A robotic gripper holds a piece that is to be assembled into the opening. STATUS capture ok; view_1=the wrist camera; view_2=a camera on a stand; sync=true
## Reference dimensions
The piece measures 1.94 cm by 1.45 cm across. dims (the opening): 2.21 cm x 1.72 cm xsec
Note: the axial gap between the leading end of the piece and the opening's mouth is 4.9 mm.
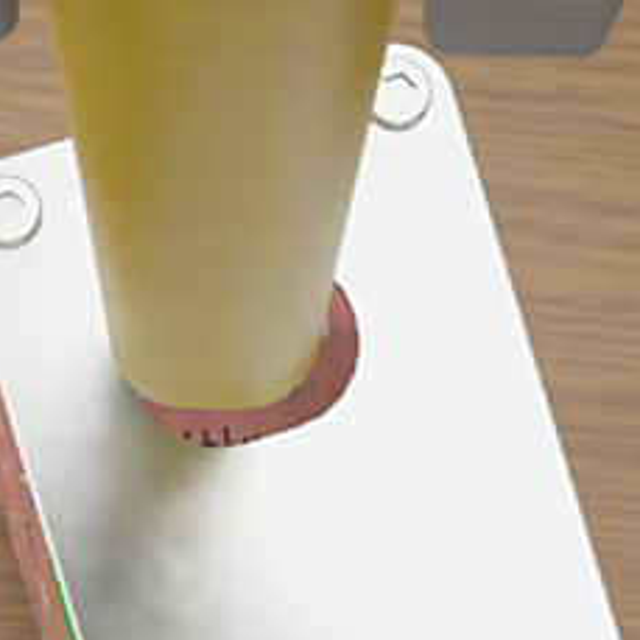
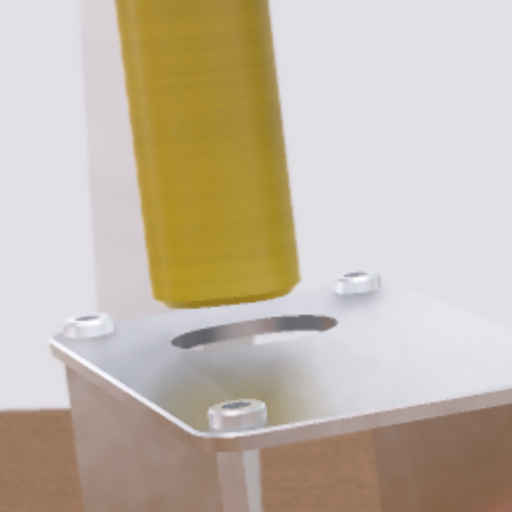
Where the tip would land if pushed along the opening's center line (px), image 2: (232, 334)
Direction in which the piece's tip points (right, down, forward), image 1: [-0.01, 0.00, 1.00]
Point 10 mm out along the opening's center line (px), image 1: (247, 321)

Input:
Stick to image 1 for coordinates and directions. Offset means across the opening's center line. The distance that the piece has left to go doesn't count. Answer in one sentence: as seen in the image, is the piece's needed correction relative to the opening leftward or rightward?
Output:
Its needed correction is rightward.

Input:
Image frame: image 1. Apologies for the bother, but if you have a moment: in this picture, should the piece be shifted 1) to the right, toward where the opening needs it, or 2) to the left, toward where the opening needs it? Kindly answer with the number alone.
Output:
1
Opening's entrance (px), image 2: (254, 332)
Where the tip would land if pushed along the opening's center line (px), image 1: (213, 345)
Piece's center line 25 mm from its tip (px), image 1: (215, 251)

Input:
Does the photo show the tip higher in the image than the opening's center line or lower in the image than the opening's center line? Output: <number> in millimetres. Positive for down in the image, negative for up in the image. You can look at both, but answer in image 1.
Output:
0
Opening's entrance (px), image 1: (245, 349)
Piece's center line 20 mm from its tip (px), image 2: (208, 143)

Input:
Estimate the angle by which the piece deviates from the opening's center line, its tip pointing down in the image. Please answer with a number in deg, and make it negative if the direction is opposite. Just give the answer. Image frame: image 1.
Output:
0
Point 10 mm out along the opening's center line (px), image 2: (245, 256)

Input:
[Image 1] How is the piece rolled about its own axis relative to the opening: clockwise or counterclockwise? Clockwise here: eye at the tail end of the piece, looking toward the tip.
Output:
Clockwise
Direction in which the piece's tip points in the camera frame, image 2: [0.10, 0.96, 0.26]
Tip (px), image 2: (227, 297)
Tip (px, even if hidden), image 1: (214, 332)
